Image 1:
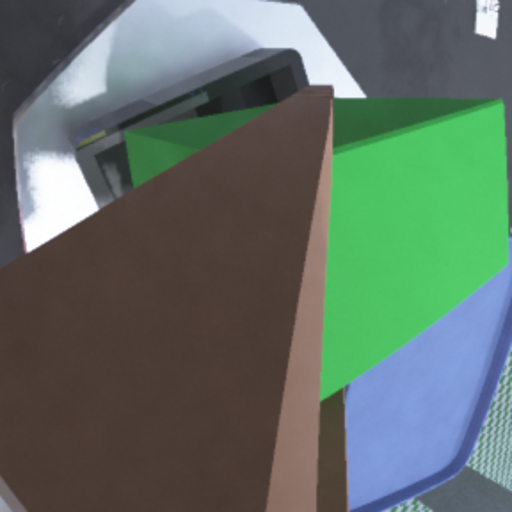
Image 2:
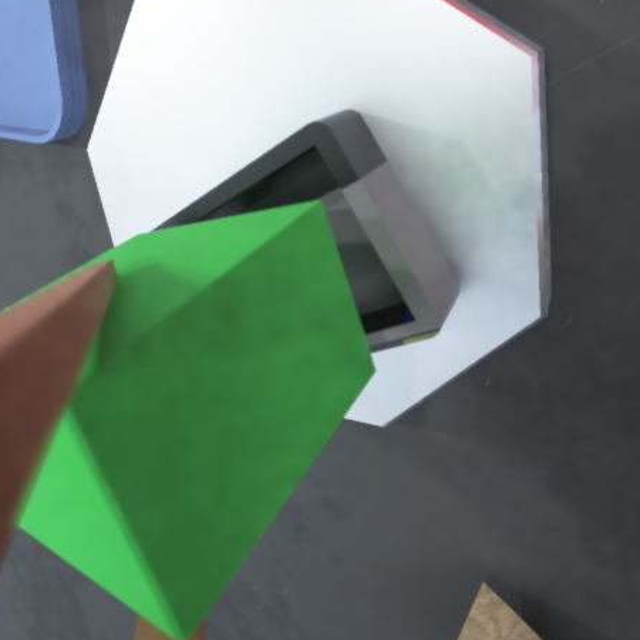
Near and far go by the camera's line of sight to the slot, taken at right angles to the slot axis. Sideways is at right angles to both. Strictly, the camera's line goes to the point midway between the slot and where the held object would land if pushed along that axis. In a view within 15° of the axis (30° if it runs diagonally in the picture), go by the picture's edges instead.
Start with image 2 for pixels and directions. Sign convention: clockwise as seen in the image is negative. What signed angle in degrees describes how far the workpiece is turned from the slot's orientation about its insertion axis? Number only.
-15

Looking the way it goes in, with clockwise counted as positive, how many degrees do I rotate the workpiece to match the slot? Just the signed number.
-15

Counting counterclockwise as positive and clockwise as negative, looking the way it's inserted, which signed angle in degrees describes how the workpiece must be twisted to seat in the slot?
15°

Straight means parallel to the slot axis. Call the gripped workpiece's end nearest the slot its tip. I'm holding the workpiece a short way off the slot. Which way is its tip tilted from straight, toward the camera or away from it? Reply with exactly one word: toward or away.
toward

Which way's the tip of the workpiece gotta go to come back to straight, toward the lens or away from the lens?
Away
